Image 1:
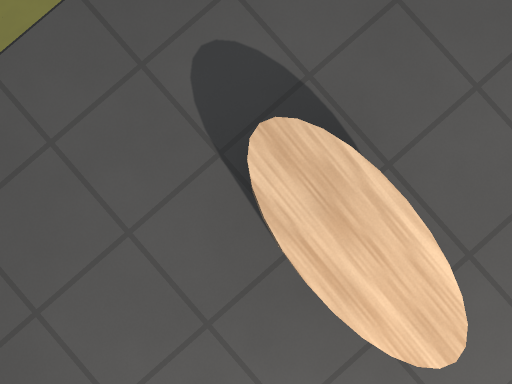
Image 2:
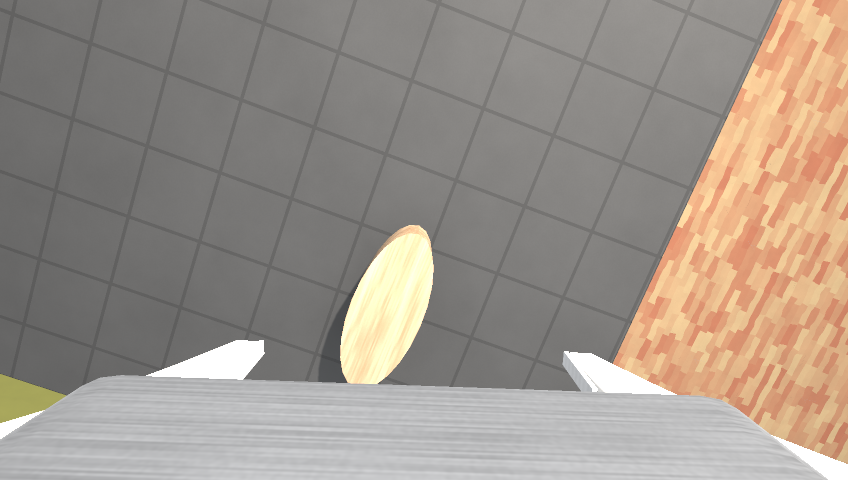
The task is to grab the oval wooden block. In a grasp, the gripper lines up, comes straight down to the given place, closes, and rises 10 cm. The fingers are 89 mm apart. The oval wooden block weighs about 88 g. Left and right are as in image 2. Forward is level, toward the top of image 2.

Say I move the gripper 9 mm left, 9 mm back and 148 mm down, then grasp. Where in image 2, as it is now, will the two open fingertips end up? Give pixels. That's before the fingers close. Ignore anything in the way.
(332, 265) and (474, 270)

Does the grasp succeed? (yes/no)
yes

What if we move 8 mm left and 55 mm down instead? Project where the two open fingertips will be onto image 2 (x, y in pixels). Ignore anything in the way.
(291, 294) and (503, 302)

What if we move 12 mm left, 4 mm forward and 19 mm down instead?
(247, 314) and (510, 324)
